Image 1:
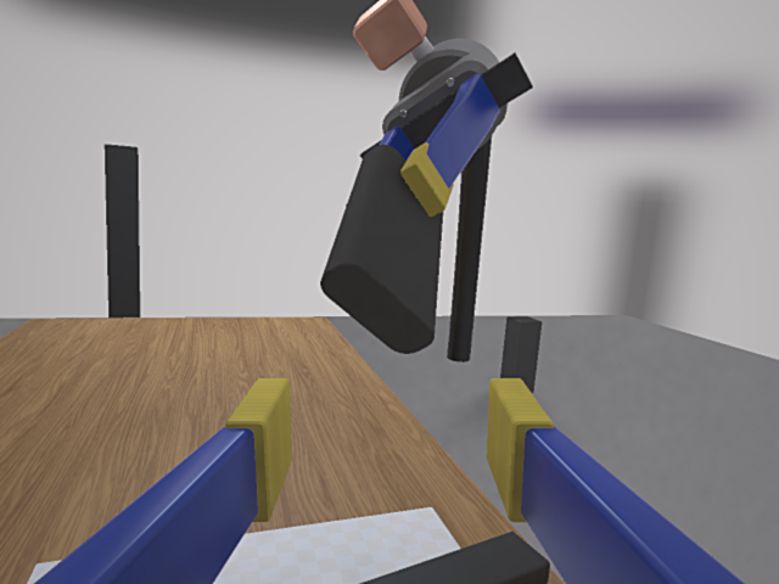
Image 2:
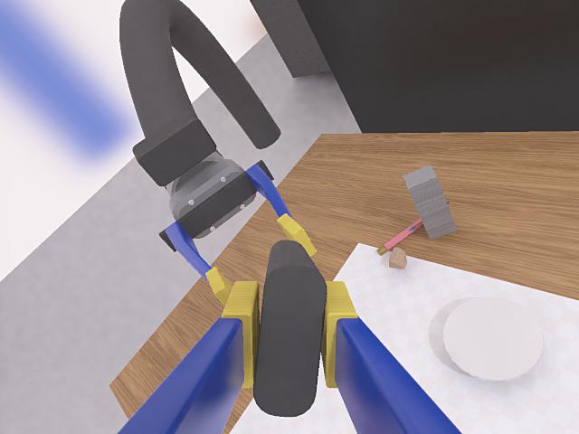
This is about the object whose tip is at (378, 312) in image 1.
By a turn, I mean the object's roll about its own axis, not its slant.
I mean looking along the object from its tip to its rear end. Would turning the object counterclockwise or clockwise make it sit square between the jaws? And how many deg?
6° clockwise

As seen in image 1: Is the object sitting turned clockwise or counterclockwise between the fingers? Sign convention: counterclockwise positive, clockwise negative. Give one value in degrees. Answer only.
6
